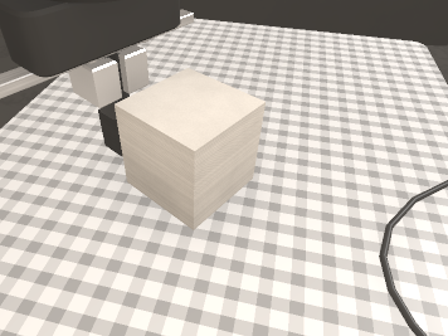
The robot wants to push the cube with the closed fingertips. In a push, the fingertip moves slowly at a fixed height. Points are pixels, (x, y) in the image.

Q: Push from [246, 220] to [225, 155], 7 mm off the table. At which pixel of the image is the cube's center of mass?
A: [190, 145]

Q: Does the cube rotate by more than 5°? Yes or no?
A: Yes
